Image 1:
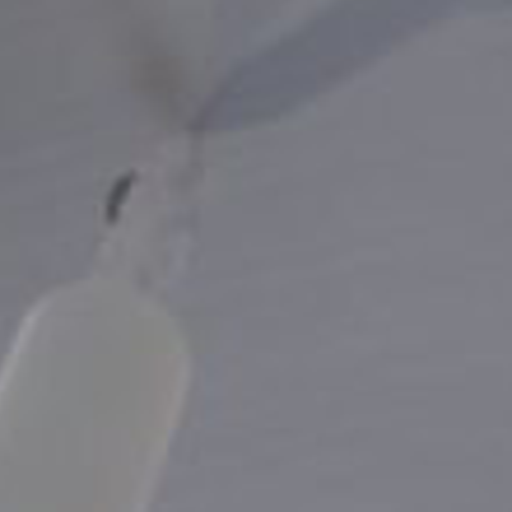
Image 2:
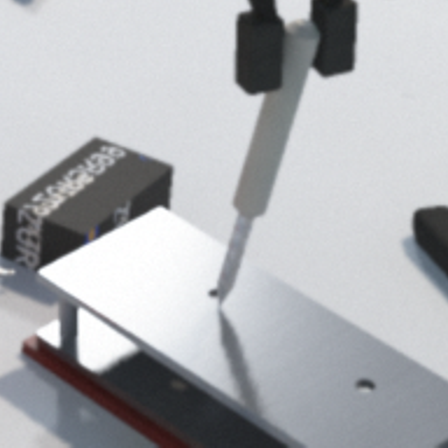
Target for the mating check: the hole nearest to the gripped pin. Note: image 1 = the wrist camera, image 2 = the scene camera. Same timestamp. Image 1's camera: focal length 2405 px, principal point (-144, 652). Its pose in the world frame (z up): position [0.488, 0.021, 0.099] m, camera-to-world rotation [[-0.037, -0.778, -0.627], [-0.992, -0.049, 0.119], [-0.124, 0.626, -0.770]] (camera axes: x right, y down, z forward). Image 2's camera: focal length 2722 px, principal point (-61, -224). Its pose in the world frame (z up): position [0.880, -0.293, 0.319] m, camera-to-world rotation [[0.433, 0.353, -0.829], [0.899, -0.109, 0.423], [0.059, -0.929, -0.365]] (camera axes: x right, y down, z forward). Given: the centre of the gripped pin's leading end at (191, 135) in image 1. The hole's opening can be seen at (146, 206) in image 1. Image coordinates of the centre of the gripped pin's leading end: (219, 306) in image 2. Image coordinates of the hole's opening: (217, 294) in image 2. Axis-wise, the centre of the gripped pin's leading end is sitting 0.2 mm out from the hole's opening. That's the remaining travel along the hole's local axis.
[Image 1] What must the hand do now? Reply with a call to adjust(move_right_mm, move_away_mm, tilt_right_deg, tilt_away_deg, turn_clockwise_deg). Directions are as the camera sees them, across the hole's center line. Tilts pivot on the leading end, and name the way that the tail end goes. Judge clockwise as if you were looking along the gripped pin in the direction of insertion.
adjust(-3.1, 3.9, 12, 5, 0)

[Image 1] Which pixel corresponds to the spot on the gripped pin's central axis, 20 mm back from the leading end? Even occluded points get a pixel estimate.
(130, 292)

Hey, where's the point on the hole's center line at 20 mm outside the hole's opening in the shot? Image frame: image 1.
(171, 391)

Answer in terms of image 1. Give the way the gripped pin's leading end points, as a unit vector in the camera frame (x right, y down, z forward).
[0.26, -0.55, 0.79]

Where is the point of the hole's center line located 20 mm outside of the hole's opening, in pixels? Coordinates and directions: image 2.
(220, 222)

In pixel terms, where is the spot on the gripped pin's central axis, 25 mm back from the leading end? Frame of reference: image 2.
(246, 215)

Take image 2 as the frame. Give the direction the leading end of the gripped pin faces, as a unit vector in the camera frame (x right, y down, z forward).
[-0.22, 0.91, 0.37]

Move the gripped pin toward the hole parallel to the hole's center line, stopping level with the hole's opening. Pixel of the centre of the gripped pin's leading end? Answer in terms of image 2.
(219, 306)

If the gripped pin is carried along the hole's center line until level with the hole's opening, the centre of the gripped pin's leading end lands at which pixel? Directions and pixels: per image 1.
(191, 133)

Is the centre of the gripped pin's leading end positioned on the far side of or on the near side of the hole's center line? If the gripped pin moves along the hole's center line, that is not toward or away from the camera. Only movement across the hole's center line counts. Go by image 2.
Near side

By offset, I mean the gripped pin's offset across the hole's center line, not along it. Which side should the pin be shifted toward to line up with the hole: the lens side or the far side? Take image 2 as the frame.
the far side
